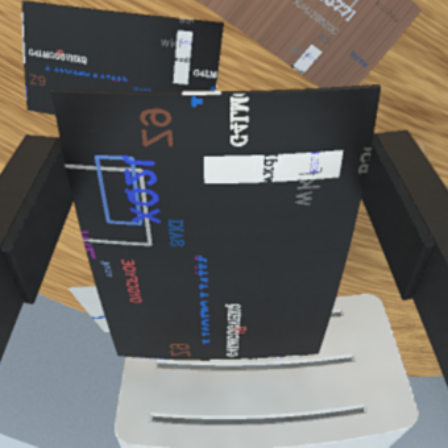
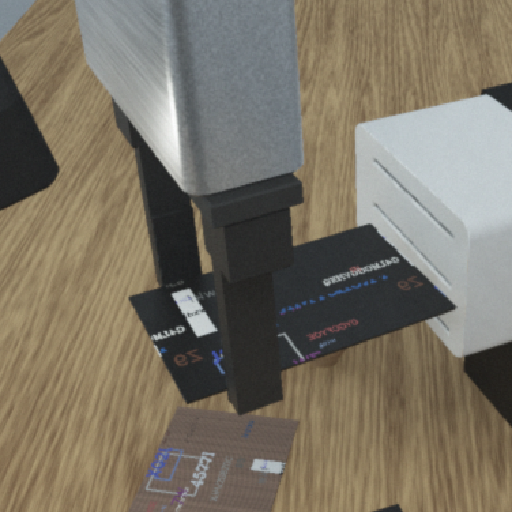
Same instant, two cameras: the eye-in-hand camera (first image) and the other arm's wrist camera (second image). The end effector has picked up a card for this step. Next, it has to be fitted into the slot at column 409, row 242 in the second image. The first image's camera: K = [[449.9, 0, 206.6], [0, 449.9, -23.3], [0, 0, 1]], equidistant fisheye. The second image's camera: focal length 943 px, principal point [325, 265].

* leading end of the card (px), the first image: [218, 359]
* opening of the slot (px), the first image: [257, 366]
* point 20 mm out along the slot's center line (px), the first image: [265, 333]
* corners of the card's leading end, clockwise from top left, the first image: [123, 354], [313, 352], [313, 355], [122, 356]
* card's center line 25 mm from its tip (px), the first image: [218, 313]
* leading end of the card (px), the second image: [411, 263]
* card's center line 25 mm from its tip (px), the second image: [342, 285]
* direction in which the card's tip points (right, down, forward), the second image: [0.89, -0.28, 0.34]
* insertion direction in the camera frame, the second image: [0.92, -0.25, 0.31]
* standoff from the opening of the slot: 5.0 mm
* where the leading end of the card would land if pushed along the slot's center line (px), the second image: [425, 259]
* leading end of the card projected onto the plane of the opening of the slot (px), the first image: [217, 367]

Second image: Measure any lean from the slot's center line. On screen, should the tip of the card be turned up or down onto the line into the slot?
down

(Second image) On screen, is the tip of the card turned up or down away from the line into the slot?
up

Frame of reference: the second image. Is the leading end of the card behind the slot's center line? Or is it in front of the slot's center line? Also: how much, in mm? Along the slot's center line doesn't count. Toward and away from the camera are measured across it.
8.7 mm in front

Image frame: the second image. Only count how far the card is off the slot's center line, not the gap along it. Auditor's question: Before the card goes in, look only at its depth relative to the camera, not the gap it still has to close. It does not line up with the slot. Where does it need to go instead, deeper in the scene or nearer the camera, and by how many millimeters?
Deeper in the scene, 8.7 mm

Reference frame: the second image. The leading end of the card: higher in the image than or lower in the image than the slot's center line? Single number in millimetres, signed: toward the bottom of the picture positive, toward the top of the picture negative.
6.6

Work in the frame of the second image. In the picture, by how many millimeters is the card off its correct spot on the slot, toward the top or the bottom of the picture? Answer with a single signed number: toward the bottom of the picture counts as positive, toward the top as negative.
+6.6 mm

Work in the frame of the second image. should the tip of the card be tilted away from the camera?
no

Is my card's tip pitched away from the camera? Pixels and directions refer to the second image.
Yes.

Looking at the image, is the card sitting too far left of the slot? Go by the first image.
Yes

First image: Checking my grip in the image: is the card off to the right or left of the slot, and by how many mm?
Left, 10.7 mm
